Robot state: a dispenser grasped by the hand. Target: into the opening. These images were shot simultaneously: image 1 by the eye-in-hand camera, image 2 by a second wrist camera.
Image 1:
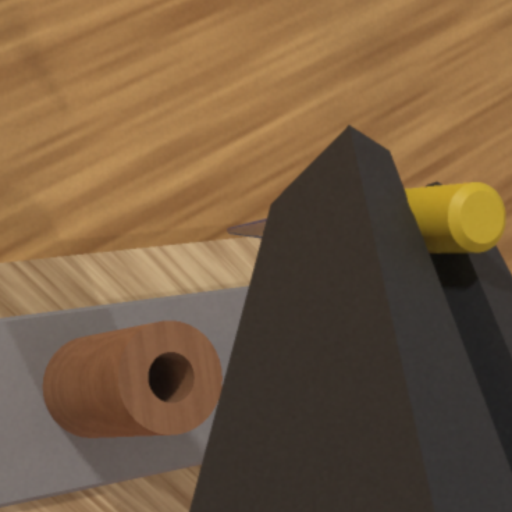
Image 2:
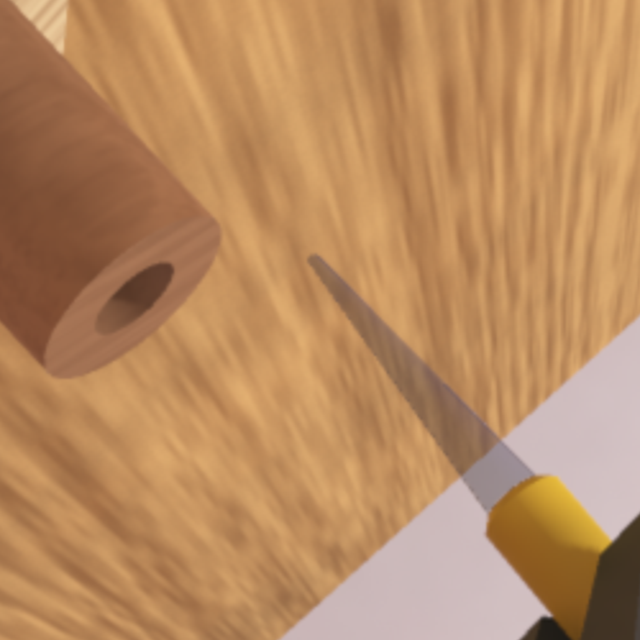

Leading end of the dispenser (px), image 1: [230, 230]
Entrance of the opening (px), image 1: [171, 377]
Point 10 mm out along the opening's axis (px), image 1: [201, 373]
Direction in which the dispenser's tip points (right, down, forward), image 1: [-0.50, 0.00, 0.86]
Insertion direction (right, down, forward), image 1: [-0.57, 0.12, 0.81]
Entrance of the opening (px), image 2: [134, 298]
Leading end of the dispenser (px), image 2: [312, 257]
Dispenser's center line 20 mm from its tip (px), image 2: [451, 423]
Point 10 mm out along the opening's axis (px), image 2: [221, 392]
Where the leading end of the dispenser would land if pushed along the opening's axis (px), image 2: [310, 255]
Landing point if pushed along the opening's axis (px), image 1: [229, 231]
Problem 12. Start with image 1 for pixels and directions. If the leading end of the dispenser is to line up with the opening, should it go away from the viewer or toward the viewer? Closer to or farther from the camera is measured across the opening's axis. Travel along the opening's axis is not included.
Toward
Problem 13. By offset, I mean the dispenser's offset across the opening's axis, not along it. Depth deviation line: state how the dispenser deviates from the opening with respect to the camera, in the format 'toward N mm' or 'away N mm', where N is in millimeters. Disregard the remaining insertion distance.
away 15.3 mm
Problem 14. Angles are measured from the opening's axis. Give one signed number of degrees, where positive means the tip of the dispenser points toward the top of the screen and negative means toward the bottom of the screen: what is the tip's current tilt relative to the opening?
6
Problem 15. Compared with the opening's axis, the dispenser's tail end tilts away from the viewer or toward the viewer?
Toward
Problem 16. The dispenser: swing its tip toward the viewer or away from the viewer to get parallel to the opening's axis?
Toward
